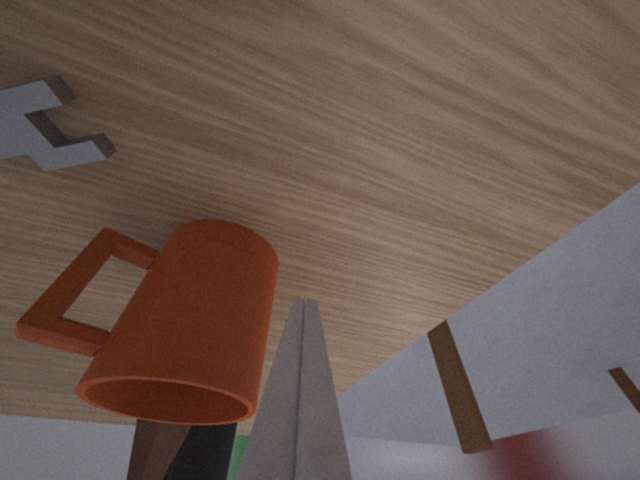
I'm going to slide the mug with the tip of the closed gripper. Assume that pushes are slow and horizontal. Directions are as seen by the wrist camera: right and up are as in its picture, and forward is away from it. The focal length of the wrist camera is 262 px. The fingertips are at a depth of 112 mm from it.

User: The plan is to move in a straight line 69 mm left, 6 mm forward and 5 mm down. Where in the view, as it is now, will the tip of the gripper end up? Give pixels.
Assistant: (152, 311)

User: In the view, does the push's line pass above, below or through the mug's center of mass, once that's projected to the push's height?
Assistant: Above it

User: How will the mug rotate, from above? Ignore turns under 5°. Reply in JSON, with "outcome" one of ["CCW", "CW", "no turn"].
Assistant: {"outcome": "CCW"}

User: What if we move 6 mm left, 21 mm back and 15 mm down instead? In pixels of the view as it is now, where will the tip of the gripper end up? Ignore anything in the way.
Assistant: (284, 361)
